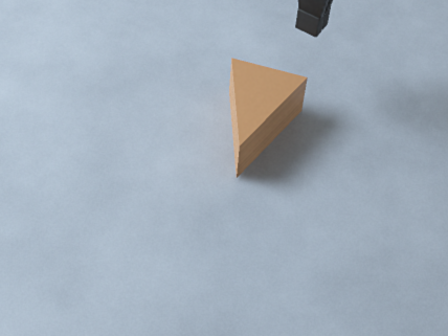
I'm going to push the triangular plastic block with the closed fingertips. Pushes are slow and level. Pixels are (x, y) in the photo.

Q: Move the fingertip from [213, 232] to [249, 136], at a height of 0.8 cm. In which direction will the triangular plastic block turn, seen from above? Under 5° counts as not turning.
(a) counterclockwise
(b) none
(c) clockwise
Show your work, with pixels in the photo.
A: In the photo, it goes mostly up.
The center of mass is at [257, 109]. Projected to the push's height, it's at [257, 116].
The push's line passes through the center of mass.
Pushing up, through the center of mass, slides it with almost no turn.
Answer: b
